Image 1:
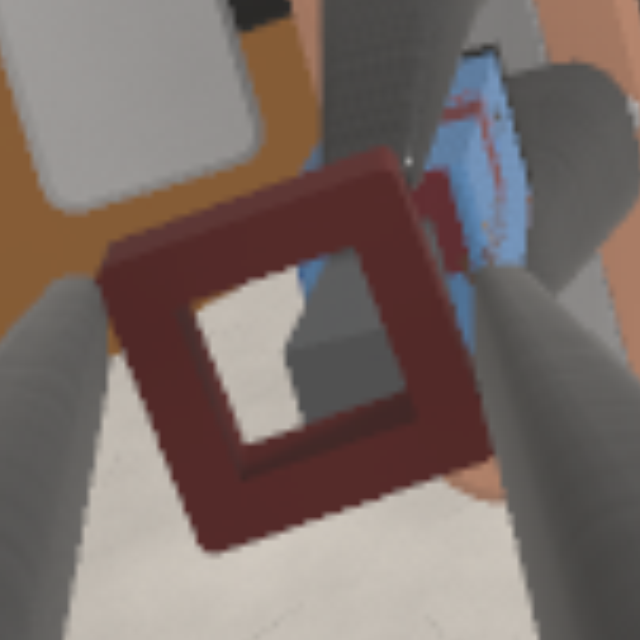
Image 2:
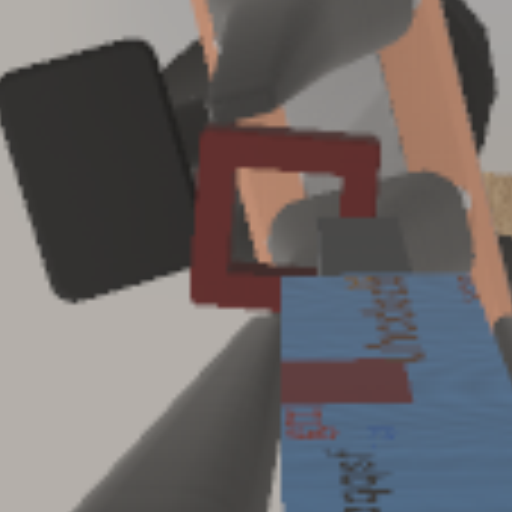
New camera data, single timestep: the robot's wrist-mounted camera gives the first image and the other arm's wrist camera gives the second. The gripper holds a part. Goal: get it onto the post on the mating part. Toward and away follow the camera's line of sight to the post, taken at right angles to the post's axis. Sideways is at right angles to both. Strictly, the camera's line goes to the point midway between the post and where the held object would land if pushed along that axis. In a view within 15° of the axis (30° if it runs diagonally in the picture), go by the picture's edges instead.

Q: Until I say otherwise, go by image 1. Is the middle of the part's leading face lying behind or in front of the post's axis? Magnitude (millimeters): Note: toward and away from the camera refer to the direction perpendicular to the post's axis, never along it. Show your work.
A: Image 1: leading end at [299, 333], post at [356, 395]
Image 2: leading end at [284, 224], post at [357, 255]
Let g be the gap along the axis, d the offset away from image 1's camera, and s the offset to the right in image 1
s ≈ -4.4 mm
In image 1 it looks -2.3 mm out along the axis: 0.29 g + 0.96 d + 0.05 s = -2.3
In image 2 it looks -6.4 mm across the axis (right is positive): 0.89 d + 0.45 s = -6.4
Solving: g = 9.3 mm, d = -5.0 mm
Answer: 5.0 mm in front

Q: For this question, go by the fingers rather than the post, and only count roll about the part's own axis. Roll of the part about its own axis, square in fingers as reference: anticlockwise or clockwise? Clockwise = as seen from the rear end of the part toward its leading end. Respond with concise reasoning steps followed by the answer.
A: Across its leading end, its midline runs from [157, 383] to [443, 282]
Square in the fingers, that would run from [147, 336] to [452, 329]
So it's rolled about 19° anticlockwise
Answer: anticlockwise

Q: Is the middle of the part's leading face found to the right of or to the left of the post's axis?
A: left

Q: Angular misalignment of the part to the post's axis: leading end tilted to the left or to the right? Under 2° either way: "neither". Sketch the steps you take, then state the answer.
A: Leading end at [299, 333]
10 mm back along its center line: [294, 384]
If it were straight, that would be at [278, 380]
The difference has a component of 16.8 px to the right
At about 18.97 px/mm, that's 16.8 / 18.97 = 0.9 mm
Its rear end leans asin(0.9 / 10) = 5° that way, so its leading end points to the left
Answer: left

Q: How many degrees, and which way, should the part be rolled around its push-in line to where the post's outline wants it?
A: 5° clockwise.

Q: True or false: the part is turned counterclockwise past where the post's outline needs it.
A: True

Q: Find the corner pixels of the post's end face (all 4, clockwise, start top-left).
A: [282, 351], [399, 324], [430, 438], [314, 465]

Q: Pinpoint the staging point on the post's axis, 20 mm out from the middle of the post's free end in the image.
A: [322, 498]

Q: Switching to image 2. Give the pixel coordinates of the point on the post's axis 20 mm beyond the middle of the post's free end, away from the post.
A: [349, 205]

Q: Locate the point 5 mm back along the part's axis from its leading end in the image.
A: [286, 216]

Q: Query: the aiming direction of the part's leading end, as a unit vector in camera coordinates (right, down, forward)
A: [0.01, 0.16, -0.99]

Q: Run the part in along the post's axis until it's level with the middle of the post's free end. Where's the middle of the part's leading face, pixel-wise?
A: [284, 249]

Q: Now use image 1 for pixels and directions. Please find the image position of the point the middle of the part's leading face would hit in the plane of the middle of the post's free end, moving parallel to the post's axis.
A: [317, 294]
